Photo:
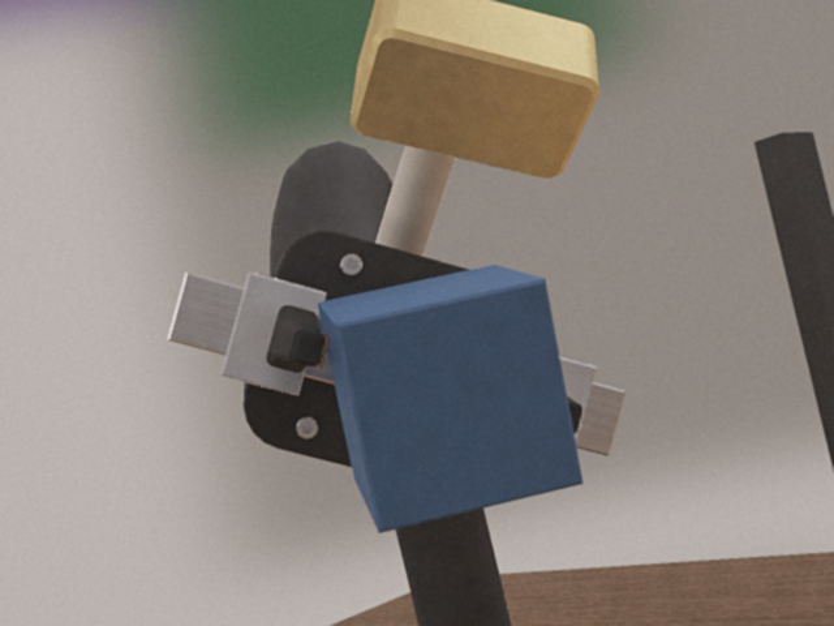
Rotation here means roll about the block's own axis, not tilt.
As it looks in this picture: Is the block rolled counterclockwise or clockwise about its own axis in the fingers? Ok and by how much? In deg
27 deg counterclockwise

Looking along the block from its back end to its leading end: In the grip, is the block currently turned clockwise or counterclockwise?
clockwise
